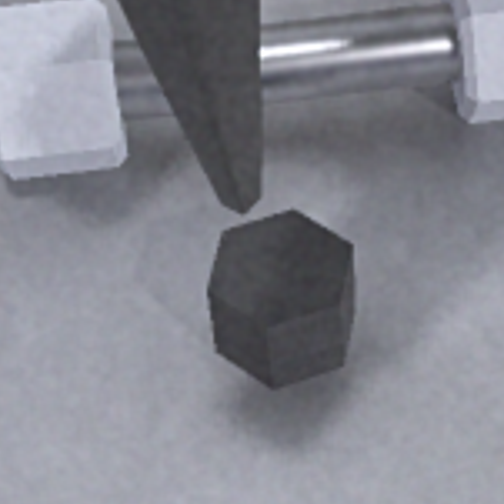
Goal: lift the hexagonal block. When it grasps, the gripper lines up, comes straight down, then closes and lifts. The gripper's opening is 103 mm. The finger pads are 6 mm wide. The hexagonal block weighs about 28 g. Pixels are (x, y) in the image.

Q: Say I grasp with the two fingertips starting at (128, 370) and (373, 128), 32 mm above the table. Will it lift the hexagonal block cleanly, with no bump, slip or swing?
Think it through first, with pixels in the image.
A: Way in: clear.
Between the pads: nothing. They close 4 mm short of it.
Answer: No
